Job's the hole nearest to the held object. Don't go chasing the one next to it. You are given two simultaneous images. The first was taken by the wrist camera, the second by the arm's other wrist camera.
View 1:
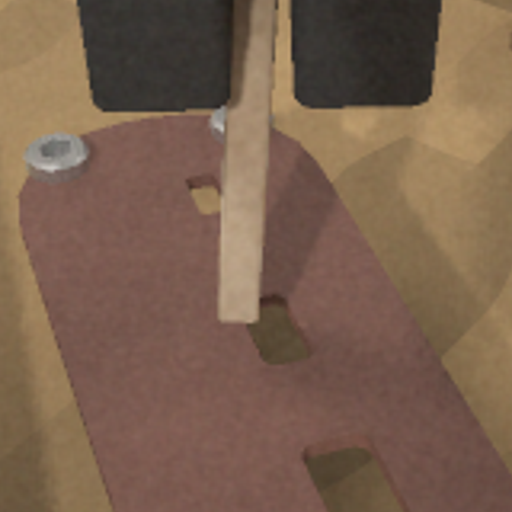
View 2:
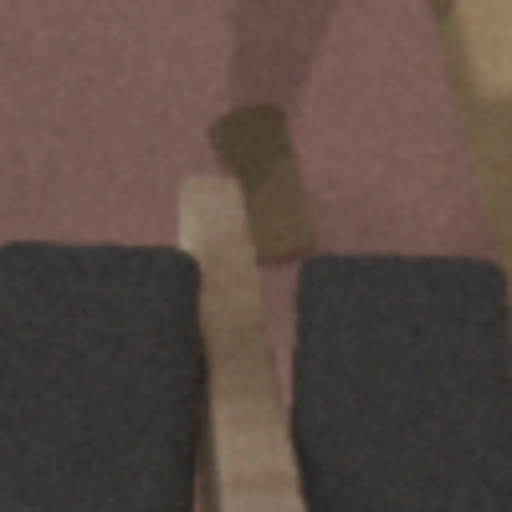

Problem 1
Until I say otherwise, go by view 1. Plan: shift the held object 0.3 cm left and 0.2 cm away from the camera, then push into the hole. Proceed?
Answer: Not yet. That move goes the wrong way. Tilt the held object's rear end 4 degrees left, pivoting on its tip. Twist it 17 degrees counterclockwise, as seen from its rear end. Move the held object 0.3 cm right and 0.2 cm away from the camera. Then guide it straight in.
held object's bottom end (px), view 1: x=238, y=290
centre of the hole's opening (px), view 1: x=275, y=327
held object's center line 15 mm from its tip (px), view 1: x=245, y=143
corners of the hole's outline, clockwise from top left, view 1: x=236, y=300, x=281, y=290, x=315, y=354, x=267, y=365
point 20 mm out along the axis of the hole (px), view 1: x=272, y=138
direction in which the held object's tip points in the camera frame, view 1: [-0.05, 0.85, 0.52]
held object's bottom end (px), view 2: x=208, y=247
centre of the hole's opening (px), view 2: x=264, y=186
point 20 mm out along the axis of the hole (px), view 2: x=262, y=286
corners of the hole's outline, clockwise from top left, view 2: x=208, y=120, x=279, y=101, x=320, y=251, x=249, y=269
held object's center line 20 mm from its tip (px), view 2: x=225, y=359
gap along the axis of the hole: 0.6 cm
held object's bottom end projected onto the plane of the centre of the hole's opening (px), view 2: x=210, y=218
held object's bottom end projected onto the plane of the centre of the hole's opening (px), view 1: x=240, y=343

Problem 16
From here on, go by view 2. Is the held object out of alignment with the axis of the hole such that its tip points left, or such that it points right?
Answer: left

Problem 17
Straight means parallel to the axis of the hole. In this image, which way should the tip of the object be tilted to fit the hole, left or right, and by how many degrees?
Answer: Right, 4 degrees
